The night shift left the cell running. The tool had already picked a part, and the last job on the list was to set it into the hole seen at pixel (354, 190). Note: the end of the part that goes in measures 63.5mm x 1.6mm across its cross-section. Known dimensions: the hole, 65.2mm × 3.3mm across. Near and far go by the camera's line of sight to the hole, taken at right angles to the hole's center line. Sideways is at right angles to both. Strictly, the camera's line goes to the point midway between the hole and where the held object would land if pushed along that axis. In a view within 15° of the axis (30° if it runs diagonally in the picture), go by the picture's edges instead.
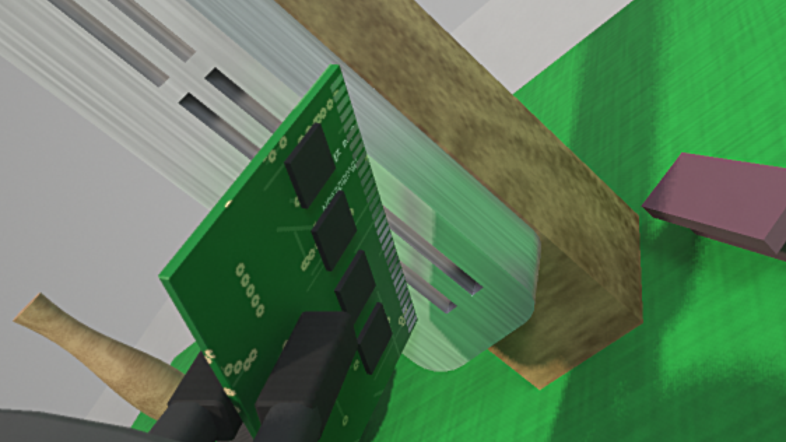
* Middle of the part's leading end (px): [380, 207]
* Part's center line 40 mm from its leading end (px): [259, 407]
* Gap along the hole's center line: 8.7 mm
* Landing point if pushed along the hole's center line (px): [391, 180]
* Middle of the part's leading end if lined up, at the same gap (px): [341, 218]

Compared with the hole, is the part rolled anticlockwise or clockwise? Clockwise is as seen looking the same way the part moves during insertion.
Clockwise

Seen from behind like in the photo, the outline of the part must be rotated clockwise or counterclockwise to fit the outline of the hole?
counterclockwise

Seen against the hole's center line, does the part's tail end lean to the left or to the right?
Left

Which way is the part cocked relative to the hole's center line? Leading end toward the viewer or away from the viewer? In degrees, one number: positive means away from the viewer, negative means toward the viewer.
-15

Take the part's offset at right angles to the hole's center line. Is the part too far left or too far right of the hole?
right

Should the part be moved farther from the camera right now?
Yes

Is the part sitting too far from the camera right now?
No
